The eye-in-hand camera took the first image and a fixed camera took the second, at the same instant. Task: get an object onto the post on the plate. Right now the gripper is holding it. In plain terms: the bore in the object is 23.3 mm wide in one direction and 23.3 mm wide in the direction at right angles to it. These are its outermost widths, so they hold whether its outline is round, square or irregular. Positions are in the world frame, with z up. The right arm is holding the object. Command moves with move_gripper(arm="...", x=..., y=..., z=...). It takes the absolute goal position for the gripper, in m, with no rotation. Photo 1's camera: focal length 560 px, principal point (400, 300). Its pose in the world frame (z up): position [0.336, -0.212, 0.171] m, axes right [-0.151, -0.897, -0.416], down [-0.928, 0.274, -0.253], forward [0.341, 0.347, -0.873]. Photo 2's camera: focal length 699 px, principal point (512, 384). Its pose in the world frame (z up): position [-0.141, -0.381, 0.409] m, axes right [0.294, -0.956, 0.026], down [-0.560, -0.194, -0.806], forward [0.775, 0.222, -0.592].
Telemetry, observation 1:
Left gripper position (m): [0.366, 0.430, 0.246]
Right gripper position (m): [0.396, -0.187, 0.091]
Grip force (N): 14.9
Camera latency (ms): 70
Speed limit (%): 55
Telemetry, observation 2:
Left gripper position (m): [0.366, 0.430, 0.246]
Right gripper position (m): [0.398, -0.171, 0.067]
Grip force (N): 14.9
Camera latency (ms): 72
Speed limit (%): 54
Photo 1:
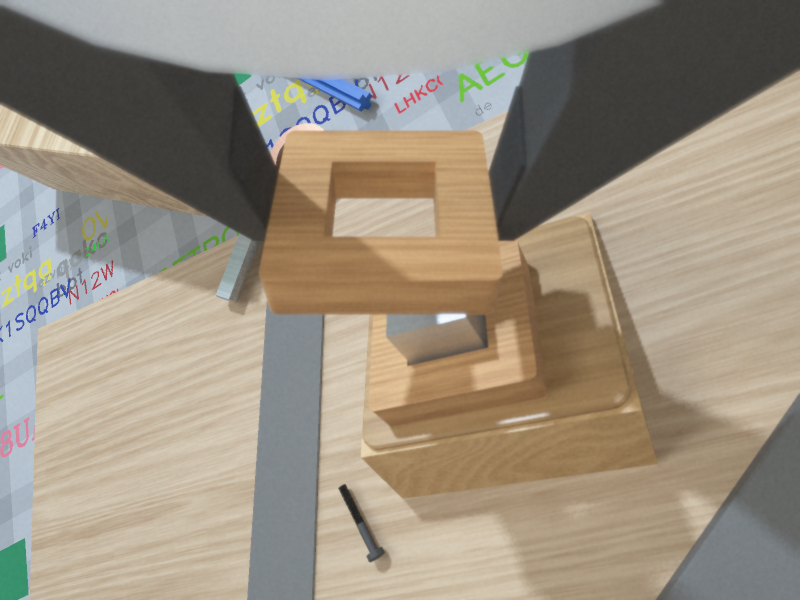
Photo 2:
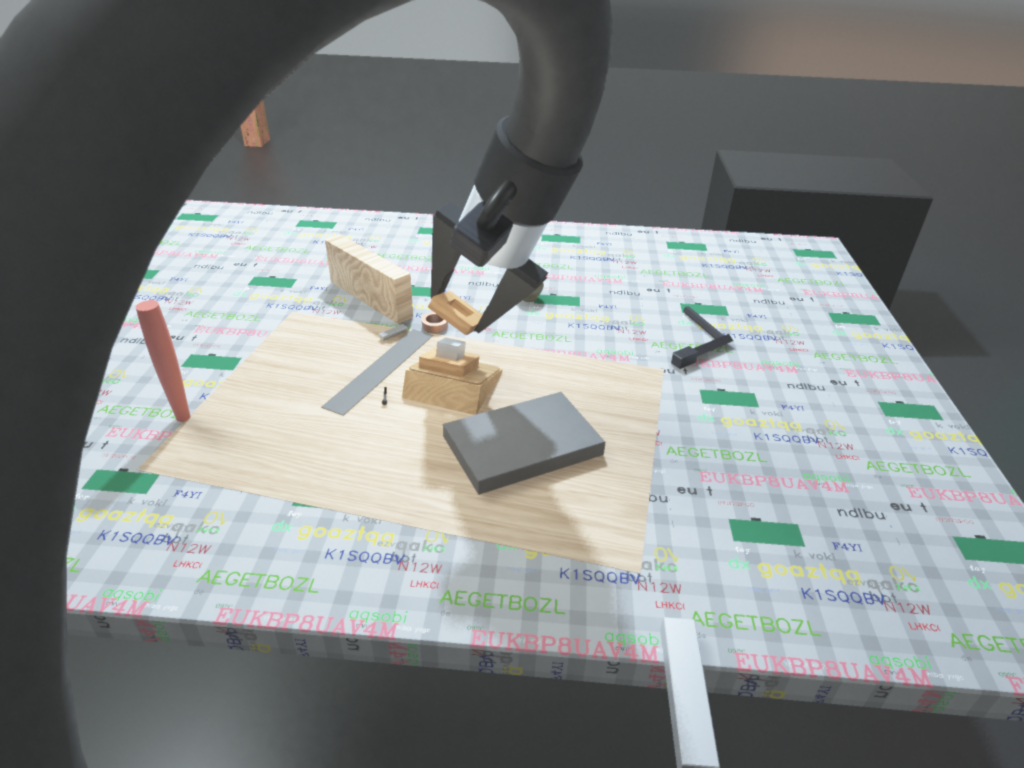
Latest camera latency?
72 ms
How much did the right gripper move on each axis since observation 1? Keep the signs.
[0.002, 0.016, -0.024]
